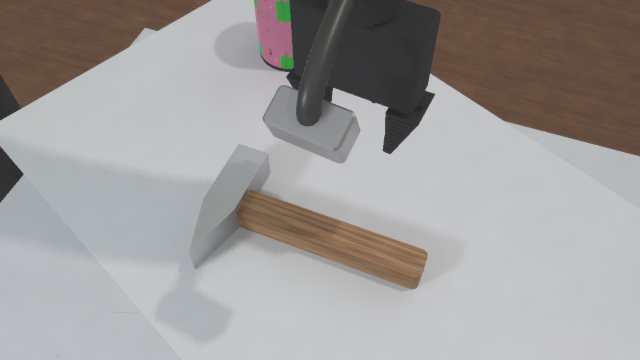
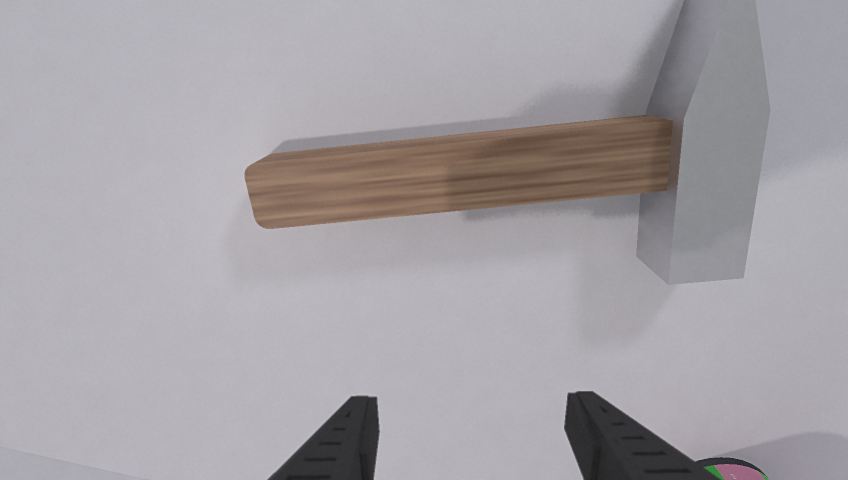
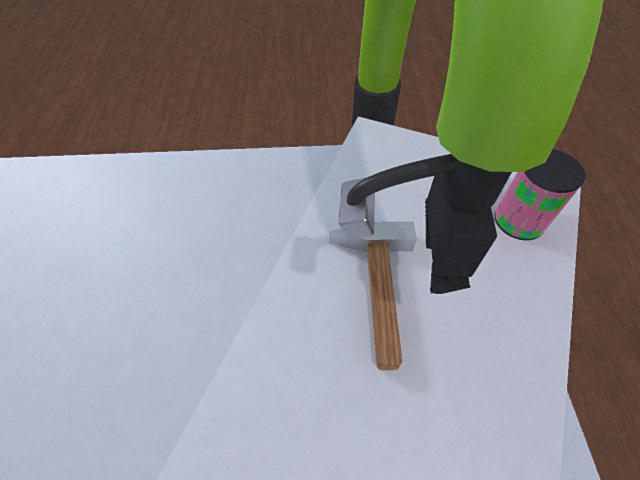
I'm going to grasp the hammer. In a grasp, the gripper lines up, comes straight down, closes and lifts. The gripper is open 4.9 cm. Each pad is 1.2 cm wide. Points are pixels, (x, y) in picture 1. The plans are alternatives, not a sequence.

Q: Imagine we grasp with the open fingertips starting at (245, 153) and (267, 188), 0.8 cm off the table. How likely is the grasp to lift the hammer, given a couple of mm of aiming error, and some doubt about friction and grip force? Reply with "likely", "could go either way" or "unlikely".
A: could go either way

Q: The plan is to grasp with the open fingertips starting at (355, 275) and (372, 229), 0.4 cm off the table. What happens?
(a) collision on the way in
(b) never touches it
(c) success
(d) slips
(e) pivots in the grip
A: e

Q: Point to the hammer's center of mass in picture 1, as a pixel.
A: (239, 200)
